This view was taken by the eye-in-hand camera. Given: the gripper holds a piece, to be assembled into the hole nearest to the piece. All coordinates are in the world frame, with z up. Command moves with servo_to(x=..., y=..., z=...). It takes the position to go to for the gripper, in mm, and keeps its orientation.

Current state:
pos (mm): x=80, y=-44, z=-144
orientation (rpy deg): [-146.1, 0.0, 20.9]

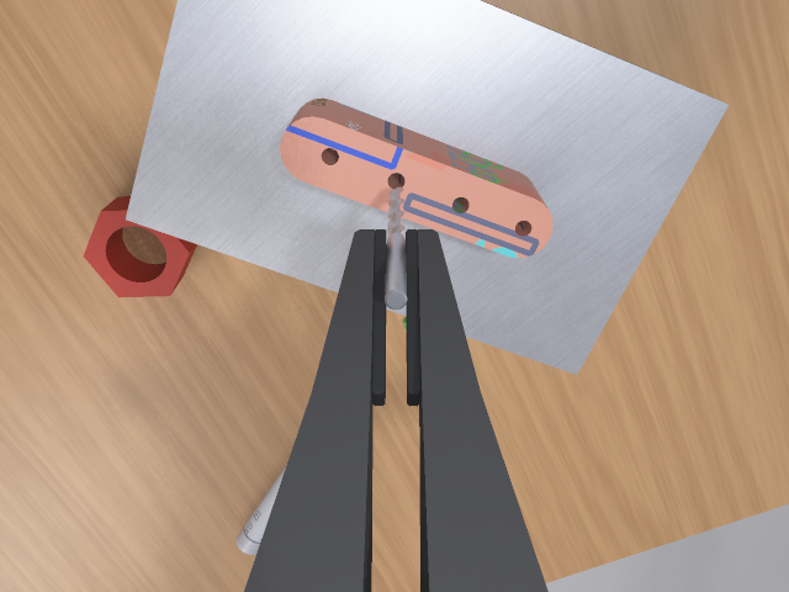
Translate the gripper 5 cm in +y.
servo_to(x=80, y=6, z=-144)
